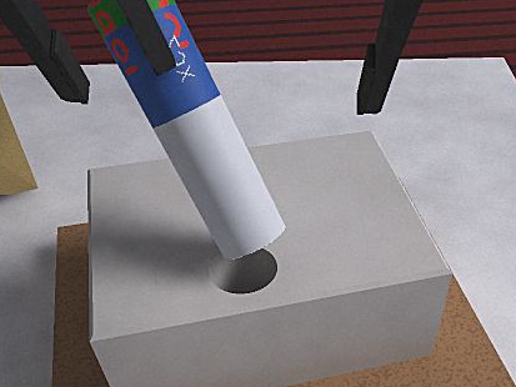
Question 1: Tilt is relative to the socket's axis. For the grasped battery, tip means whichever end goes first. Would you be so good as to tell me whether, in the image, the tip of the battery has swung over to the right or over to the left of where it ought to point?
It has swung 21° over to the right.

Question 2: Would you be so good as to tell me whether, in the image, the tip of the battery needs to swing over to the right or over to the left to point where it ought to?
It needs to swing 21° over to the left.

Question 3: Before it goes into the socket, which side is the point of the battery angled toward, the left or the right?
It's angled toward the right.

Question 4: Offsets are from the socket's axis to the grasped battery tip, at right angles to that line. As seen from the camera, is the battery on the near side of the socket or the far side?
far

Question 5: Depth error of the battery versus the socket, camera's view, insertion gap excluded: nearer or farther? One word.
farther

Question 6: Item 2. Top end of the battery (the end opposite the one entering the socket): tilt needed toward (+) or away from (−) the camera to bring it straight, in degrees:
27°

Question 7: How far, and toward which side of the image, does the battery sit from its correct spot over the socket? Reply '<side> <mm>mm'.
right 4mm

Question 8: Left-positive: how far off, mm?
-4 mm

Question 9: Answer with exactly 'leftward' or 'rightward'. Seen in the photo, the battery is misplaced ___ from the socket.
rightward
